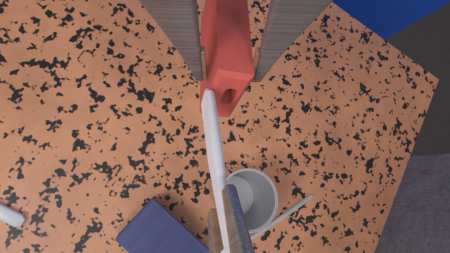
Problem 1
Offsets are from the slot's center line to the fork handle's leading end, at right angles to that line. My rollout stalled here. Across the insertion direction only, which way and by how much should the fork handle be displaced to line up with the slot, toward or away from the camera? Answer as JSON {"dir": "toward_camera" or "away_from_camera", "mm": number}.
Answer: {"dir": "away_from_camera", "mm": 5}
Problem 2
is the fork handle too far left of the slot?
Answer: yes
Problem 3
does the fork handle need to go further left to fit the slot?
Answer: no
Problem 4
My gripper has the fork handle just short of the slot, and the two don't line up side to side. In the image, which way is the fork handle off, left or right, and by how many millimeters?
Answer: Left, 12 mm
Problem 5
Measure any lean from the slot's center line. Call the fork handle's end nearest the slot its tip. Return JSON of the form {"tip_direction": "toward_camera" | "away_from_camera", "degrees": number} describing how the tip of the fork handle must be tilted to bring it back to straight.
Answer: {"tip_direction": "toward_camera", "degrees": 7.1}
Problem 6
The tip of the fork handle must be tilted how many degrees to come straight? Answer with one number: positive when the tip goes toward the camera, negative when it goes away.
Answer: +7.1°
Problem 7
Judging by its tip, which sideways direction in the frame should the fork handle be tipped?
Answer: Right
